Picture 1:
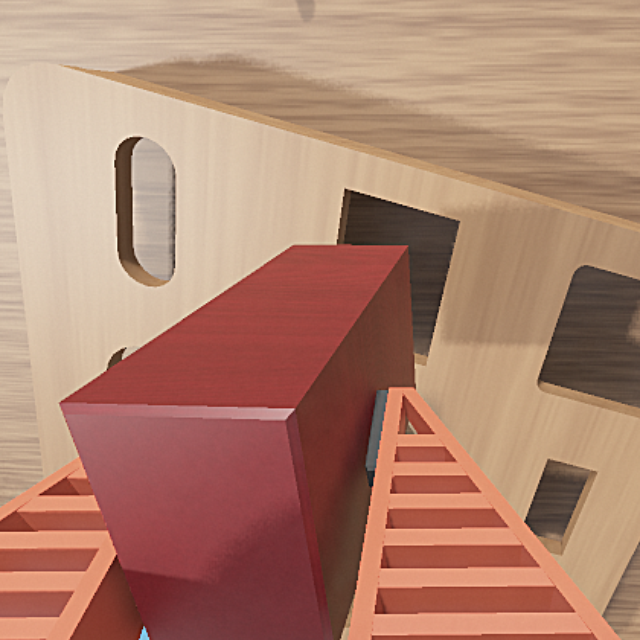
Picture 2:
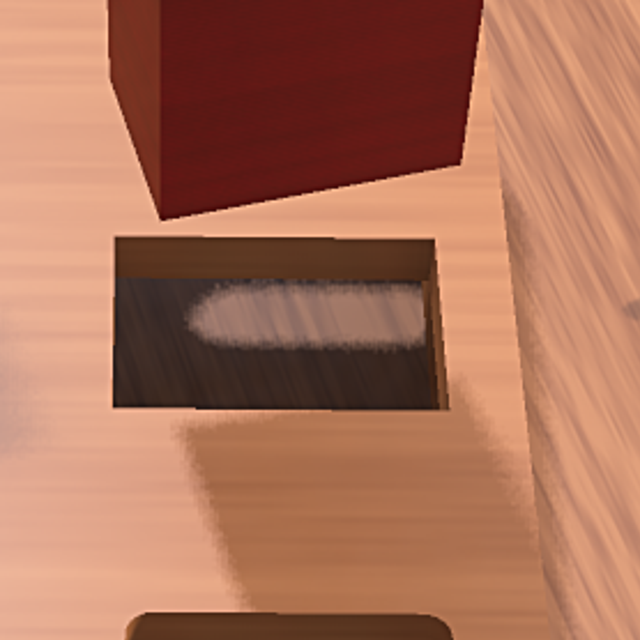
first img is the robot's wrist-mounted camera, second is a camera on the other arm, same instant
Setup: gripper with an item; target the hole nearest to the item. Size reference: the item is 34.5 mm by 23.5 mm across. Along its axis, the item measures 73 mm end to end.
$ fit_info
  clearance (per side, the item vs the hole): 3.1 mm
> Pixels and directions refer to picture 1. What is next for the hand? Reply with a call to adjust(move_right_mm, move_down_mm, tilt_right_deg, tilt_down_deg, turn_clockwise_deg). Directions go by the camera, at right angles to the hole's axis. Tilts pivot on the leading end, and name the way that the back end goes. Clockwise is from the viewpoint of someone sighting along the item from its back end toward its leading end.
adjust(-0.4, -1.3, -2, -1, 14)
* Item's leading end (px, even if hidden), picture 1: (359, 324)
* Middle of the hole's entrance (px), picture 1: (387, 283)
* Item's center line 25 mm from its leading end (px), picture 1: (328, 371)
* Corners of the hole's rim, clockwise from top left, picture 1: (344, 188), (460, 221), (425, 366), (323, 338)
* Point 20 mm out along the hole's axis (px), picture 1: (369, 304)
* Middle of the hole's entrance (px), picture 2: (277, 321)
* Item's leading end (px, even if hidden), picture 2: (282, 126)
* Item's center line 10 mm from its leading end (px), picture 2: (286, 55)
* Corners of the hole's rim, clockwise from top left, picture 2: (114, 235), (434, 238), (449, 411), (111, 408)
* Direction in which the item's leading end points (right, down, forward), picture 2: [0.01, 0.51, 0.86]
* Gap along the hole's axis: 31 mm
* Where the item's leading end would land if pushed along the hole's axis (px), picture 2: (268, 325)
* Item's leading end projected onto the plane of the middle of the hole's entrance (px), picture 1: (389, 287)

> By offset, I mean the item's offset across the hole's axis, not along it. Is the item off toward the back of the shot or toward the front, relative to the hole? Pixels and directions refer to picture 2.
Toward the front

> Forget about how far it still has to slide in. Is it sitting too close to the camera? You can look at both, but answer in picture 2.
Yes

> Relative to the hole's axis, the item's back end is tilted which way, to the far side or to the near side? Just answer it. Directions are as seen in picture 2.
Near side

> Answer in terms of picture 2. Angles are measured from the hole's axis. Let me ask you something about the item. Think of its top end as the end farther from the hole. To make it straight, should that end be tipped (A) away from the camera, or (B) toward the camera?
A
